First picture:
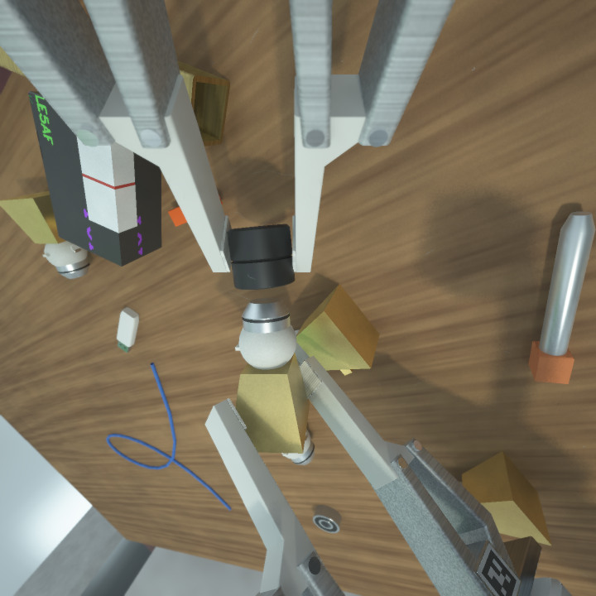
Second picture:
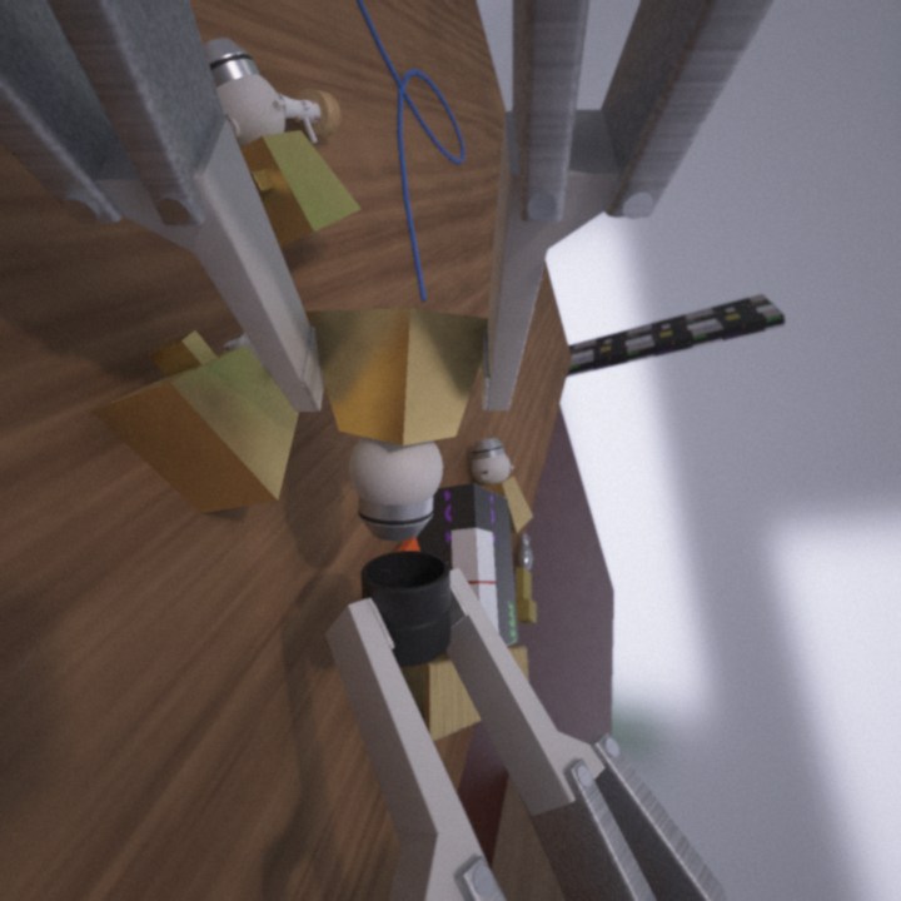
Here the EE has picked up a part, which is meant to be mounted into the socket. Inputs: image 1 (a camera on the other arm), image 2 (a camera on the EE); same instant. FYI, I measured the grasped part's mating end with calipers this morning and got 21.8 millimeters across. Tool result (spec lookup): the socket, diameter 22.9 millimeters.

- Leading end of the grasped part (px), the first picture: [265, 300]
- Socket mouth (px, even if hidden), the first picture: [265, 283]
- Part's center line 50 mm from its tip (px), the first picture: [272, 400]
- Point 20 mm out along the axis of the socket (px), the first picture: [270, 327]
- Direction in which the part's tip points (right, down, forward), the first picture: [-0.05, -0.98, -0.19]
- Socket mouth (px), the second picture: [405, 568]
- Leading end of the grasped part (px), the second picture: [395, 531]
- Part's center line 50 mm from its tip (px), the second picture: [398, 362]
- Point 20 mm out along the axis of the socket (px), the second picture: [403, 503]
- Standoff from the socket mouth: 9.0 mm
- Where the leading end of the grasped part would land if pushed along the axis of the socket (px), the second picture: [396, 559]
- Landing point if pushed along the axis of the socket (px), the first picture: [262, 281]

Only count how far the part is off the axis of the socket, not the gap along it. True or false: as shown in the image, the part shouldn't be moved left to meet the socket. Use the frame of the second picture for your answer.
True

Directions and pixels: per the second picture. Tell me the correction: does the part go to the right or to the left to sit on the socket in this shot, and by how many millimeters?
To the right, 2.8 millimeters

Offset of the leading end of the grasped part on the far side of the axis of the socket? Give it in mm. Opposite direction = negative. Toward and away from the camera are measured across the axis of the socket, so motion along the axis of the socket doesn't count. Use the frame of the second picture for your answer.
6.7

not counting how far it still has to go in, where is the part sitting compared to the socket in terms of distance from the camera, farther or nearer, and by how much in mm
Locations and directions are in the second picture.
farther, 6.7 mm

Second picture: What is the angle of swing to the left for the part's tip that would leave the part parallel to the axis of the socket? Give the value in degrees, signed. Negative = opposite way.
-2.8

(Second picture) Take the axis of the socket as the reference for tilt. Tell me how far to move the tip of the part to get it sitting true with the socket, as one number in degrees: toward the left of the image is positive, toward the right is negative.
-2.8°

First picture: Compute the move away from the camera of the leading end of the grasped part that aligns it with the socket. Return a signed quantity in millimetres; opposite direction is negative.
-7.2

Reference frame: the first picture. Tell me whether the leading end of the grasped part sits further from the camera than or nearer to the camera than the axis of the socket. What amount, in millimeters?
Further, 7.2 mm
